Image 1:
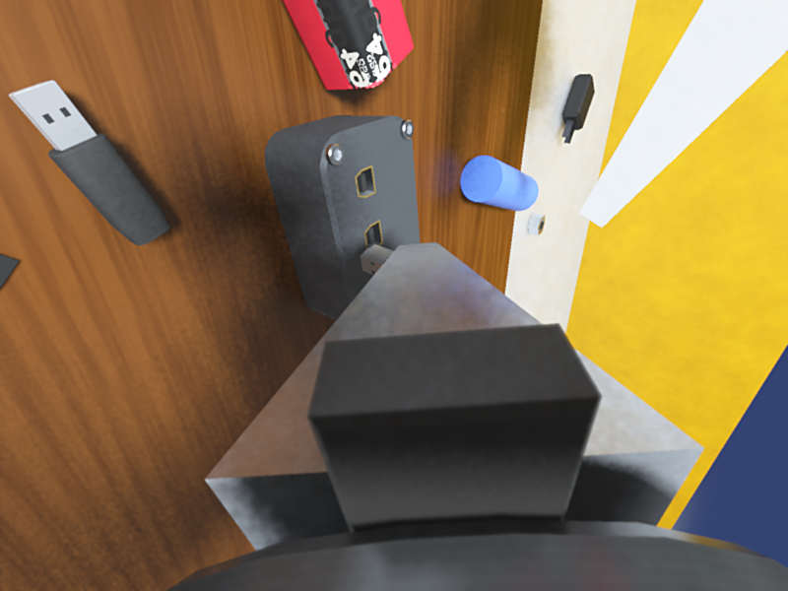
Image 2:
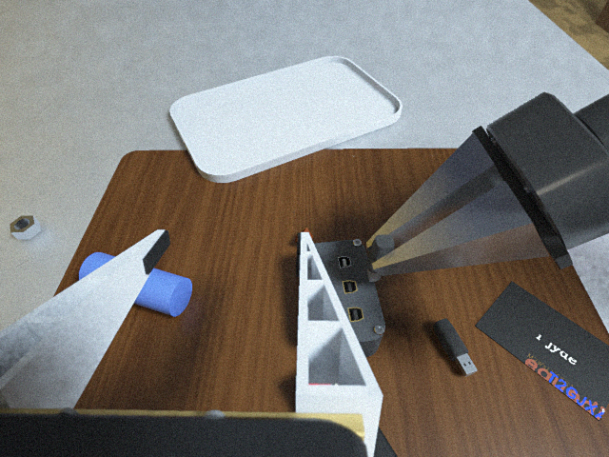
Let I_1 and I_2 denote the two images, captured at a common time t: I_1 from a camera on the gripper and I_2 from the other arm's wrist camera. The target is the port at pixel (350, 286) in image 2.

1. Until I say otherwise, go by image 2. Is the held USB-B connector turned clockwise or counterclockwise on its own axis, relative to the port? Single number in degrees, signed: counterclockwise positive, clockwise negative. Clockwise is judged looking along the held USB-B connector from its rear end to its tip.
0

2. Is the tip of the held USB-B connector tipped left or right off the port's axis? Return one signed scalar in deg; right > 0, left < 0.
-3

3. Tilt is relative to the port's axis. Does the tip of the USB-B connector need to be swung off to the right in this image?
Yes.

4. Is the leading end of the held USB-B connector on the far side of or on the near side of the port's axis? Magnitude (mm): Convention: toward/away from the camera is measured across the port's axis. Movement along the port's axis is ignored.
far side, 5.2 mm

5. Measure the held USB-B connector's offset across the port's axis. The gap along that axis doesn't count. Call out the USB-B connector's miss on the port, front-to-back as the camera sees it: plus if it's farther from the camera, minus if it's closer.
+5.2 mm

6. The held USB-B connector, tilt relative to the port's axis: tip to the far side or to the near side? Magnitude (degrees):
near side, 3°

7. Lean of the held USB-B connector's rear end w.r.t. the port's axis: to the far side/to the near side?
far side
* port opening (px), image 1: (373, 236)
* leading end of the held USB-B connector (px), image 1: (368, 258)
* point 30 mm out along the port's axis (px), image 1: (439, 252)
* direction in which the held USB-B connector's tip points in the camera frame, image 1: [-0.75, -0.33, 0.57]
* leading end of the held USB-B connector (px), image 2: (373, 276)
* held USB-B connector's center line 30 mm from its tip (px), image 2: (382, 249)
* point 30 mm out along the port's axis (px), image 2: (353, 262)
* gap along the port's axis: 10.9 mm
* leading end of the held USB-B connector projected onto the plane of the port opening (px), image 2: (371, 284)
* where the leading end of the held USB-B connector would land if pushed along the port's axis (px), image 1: (346, 252)

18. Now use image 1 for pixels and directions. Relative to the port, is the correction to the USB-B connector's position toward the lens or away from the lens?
Away from the lens

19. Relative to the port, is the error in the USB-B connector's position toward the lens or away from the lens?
Toward the lens
